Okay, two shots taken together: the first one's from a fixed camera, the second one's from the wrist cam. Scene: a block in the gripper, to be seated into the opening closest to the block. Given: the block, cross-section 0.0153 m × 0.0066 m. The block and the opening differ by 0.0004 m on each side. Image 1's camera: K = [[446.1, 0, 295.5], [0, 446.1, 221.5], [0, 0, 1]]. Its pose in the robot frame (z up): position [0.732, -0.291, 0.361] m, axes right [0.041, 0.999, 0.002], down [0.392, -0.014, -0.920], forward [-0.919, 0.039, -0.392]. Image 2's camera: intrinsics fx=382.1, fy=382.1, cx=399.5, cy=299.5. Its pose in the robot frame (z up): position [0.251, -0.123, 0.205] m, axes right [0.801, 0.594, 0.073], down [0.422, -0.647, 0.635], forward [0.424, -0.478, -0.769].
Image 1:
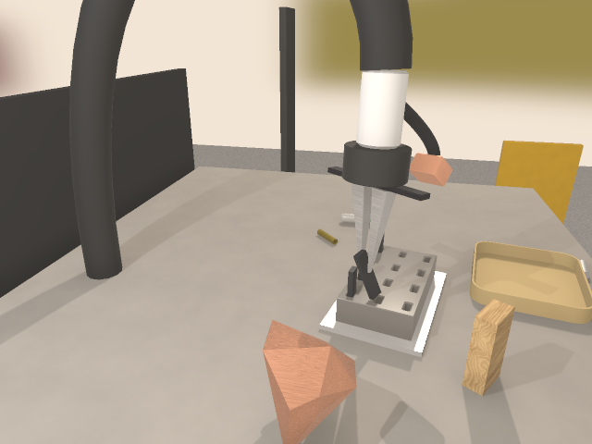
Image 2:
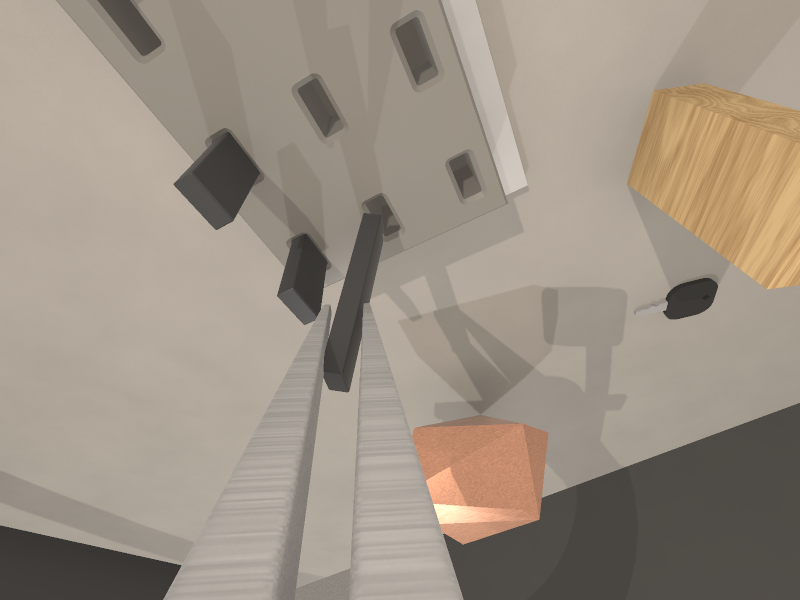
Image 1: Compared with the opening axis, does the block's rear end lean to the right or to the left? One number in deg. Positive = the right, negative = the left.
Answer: -21
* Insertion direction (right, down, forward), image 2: [-0.07, -0.63, 0.77]
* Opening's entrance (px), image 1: (378, 299)
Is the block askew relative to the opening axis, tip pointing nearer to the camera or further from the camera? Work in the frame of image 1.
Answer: Further
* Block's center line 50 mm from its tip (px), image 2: (343, 349)
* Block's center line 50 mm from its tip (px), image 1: (362, 260)
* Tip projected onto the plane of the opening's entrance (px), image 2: (373, 223)
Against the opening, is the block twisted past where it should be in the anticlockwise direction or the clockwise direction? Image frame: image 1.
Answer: clockwise
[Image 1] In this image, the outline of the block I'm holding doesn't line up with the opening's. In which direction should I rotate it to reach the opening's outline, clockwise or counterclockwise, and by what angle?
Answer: Counterclockwise, 27°.
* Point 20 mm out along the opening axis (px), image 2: (386, 246)
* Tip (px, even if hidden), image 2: (373, 228)
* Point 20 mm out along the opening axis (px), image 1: (380, 284)
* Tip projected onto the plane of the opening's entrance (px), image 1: (375, 298)
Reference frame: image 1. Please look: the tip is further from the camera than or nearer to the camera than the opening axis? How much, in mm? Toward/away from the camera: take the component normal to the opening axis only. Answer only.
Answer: Further, 1.1 mm
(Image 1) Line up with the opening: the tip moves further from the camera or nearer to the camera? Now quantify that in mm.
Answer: Nearer, 1.1 mm
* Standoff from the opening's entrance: 3.8 mm
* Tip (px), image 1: (375, 295)
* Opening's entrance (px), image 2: (383, 218)
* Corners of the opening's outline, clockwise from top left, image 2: (364, 205), (382, 196), (402, 231), (385, 239)
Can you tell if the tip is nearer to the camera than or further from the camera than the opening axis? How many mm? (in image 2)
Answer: Further, 1.7 mm
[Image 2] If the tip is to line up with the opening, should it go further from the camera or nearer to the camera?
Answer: Nearer
